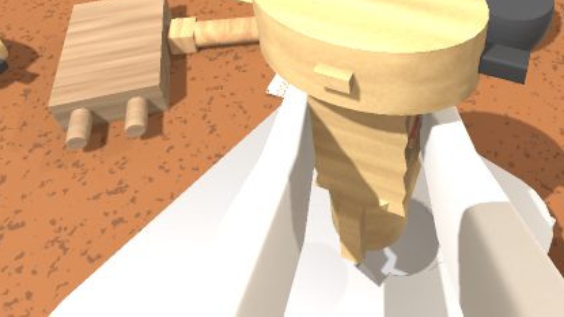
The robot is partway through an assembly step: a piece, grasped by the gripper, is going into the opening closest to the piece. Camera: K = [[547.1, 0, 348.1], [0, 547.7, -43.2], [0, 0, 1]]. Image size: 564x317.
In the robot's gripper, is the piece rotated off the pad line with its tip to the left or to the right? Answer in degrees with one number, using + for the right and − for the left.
0
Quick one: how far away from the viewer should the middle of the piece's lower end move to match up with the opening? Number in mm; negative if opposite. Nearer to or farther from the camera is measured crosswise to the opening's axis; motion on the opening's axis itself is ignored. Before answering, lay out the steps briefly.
Tip at (369, 214), opening at (398, 232)
Gap along the axis ≈ 14.9 mm
Pushed straight in, it lands at (370, 244)
Its miss has a component of 12.8 px toward the viewer
Scale that way ≈ 3.71 px/mm
Offset = 12.8 / 3.71 = 3.5 mm
=> 3.5
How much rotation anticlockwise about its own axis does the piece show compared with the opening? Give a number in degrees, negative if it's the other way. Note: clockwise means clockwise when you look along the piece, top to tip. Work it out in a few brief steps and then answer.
Across its tip, its midline runs from (336, 202) to (404, 226)
Matched to the opening, that would run from (342, 193) to (399, 236)
So it's rolled about 18° anticlockwise
=> 18
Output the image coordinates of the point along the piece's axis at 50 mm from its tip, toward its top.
(365, 78)
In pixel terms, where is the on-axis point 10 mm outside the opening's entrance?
(399, 212)
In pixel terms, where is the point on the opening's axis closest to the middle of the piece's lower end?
(399, 202)
